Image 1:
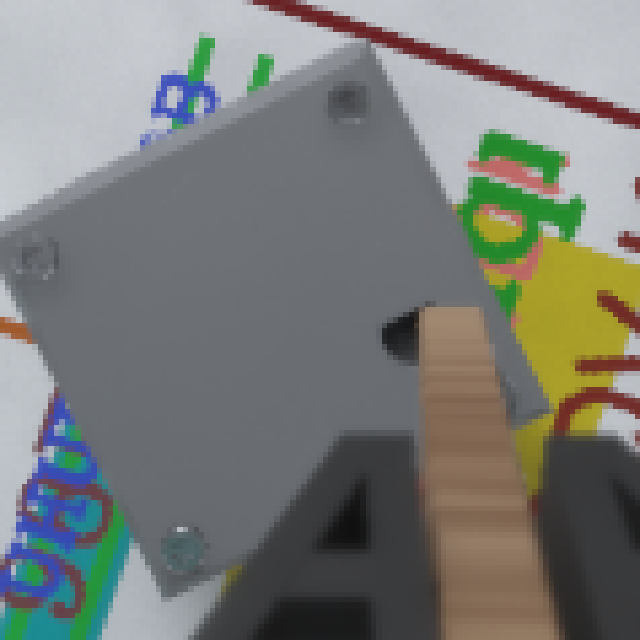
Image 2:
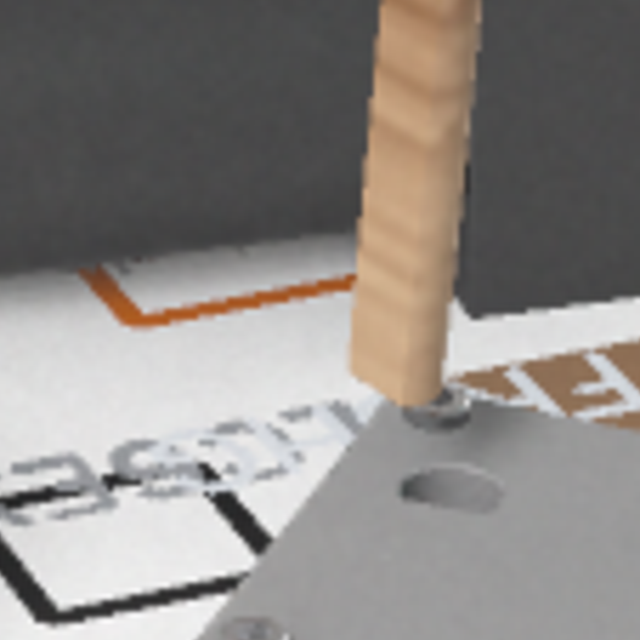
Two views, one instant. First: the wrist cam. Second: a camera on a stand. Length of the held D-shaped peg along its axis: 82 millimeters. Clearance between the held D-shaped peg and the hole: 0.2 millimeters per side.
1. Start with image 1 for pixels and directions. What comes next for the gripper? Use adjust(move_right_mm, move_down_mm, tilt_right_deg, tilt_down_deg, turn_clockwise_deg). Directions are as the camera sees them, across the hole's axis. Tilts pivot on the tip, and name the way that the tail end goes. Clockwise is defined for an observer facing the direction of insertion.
adjust(-3.6, 2.8, 4, -2, -27)
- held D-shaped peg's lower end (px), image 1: (451, 325)
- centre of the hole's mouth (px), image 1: (413, 332)
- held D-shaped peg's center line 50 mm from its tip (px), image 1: (476, 505)
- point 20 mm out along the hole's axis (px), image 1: (427, 378)
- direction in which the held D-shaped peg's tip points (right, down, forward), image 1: [0.08, -0.05, 1.00]
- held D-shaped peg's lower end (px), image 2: (394, 385)
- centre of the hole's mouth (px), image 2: (451, 491)
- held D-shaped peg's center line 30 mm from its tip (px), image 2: (428, 33)
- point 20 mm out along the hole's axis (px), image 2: (457, 257)
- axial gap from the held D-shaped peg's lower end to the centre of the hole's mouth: 8.6 mm
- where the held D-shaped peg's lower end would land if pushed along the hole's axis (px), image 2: (391, 484)
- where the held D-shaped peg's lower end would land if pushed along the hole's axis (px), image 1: (444, 308)
